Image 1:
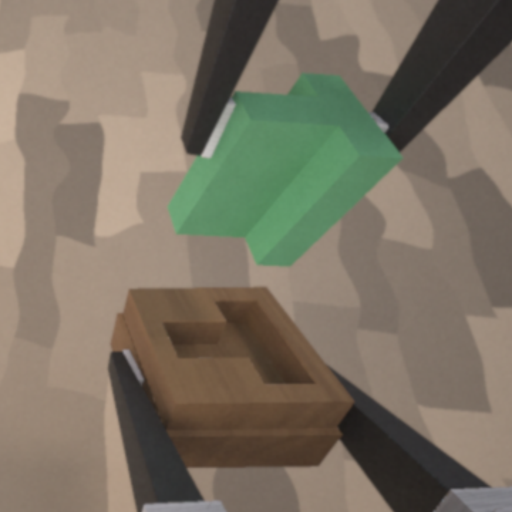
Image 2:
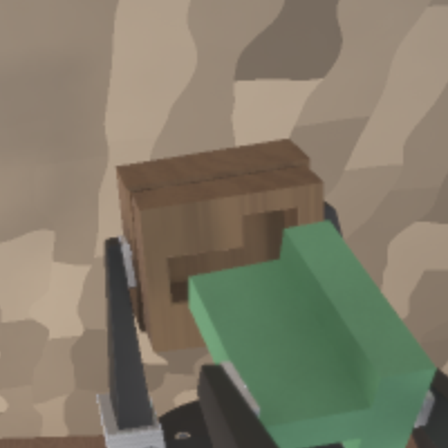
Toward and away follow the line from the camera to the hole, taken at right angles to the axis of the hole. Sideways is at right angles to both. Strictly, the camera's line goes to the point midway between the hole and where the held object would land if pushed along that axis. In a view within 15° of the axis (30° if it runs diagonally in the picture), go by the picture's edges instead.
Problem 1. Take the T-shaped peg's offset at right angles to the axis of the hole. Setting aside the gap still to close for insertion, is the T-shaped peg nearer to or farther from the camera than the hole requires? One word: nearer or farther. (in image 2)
nearer
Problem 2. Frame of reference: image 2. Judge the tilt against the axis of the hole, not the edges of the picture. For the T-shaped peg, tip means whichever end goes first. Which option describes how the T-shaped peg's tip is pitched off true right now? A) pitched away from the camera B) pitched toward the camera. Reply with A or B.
B
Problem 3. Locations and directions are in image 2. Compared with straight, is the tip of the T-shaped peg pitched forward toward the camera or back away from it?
The tip is pitched forward toward the camera.
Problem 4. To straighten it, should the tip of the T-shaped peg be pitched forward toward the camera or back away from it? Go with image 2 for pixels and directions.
The tip should be pitched back away from the camera.
